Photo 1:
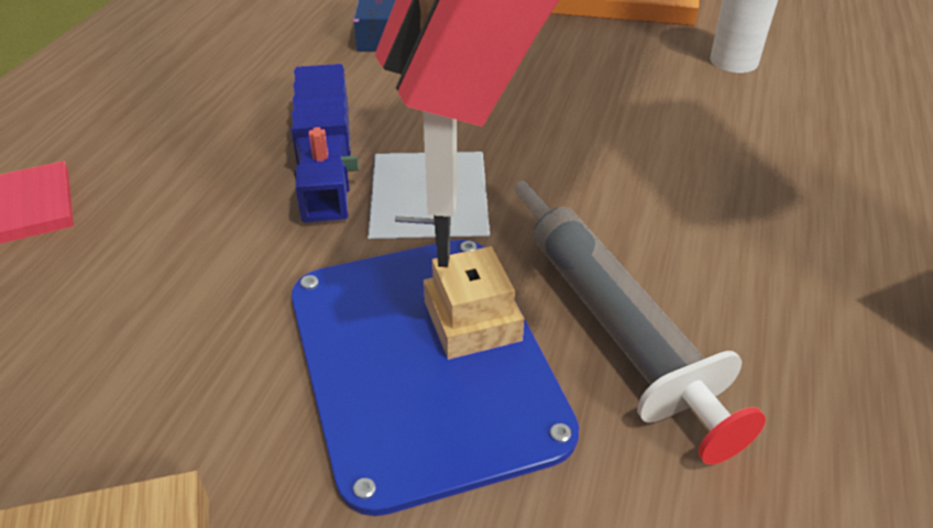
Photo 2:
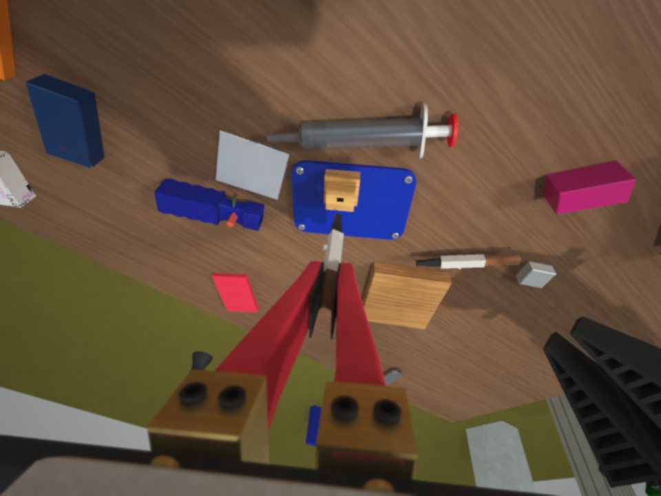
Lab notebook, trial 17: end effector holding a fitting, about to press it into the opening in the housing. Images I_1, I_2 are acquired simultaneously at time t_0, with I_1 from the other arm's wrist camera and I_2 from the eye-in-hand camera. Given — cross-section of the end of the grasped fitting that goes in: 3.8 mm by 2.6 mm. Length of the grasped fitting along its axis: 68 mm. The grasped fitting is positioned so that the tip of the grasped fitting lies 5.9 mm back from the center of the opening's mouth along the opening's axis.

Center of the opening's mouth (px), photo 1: x=472, y=274
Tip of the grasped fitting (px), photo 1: x=443, y=262
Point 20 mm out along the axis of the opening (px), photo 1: x=473, y=211
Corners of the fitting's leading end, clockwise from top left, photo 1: x=439, y=256, x=450, y=257, x=448, y=268, x=437, y=267
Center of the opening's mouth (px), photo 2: x=340, y=199
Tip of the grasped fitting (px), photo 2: x=338, y=215
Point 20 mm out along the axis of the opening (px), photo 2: x=337, y=221
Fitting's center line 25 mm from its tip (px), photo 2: x=334, y=244
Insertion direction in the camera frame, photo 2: [0.09, -0.69, 0.71]
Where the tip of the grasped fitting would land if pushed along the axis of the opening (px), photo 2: x=339, y=209
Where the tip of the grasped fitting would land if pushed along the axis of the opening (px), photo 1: x=444, y=280

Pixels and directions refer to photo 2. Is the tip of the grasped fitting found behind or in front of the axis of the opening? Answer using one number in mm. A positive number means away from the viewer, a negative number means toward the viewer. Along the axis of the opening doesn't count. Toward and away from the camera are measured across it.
7.2

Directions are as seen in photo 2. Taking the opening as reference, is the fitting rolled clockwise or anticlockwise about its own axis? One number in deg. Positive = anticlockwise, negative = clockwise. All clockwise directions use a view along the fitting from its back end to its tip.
-24

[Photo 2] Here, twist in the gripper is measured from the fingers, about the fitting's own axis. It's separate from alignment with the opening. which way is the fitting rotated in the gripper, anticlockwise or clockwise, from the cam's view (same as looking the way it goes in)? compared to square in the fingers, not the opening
clockwise

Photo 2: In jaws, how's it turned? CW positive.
+27°
